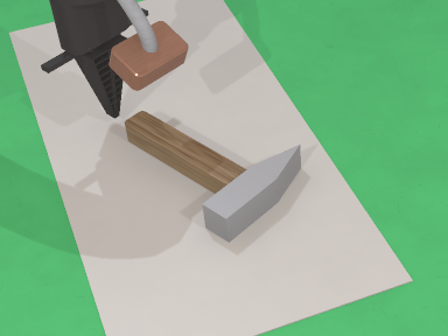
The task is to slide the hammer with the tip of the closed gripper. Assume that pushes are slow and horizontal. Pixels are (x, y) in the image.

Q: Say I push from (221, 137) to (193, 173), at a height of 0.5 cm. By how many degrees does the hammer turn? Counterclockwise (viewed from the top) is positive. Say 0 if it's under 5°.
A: 22
